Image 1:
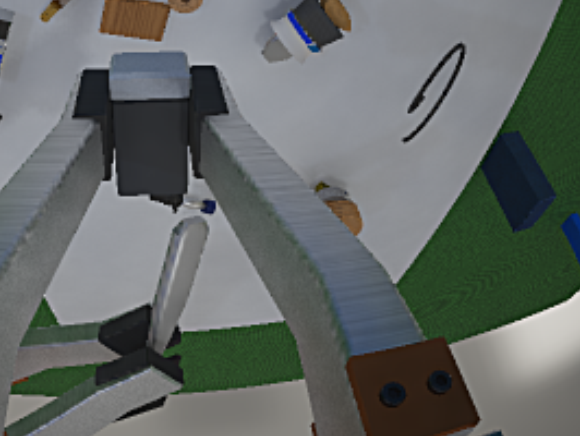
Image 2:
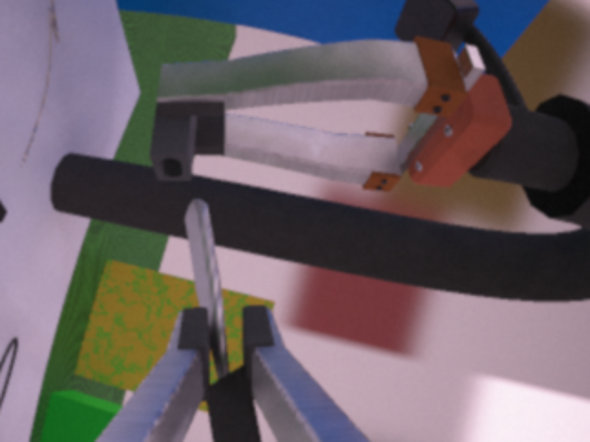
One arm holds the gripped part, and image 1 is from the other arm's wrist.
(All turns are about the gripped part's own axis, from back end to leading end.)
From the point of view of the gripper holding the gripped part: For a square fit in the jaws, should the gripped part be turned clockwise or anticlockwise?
anticlockwise
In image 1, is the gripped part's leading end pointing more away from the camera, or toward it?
toward
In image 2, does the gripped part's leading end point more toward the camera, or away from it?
away
